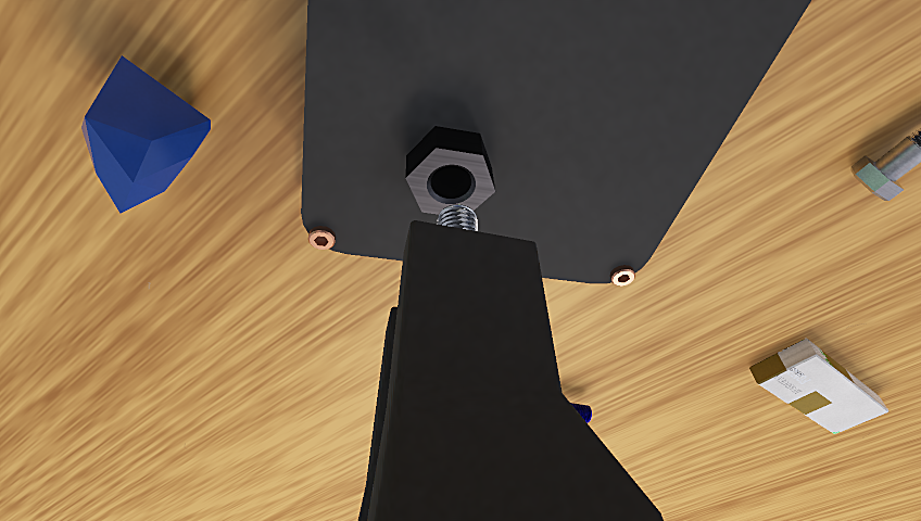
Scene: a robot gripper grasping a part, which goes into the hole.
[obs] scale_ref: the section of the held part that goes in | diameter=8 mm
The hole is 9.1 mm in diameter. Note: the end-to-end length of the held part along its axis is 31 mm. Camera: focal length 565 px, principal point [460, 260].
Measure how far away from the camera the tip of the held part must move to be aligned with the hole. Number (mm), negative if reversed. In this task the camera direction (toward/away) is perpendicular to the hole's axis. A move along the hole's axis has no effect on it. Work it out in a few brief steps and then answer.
Tip at [457, 218], hole at [451, 185]
Gap along the axis ≈ 15.5 mm
Pushed straight in, it lands at [454, 172]
Its miss has a component of 12.1 px closer to the camera
Scale that way ≈ 3.73 px/mm
Offset = 12.1 / 3.73 = 3.2 mm
Answer: 3.2
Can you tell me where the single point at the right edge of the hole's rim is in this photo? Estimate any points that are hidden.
[471, 183]
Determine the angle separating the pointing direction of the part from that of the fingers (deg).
0
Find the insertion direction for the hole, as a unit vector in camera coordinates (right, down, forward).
[-0.05, -0.70, 0.71]
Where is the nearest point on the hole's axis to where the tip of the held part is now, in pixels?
[454, 231]
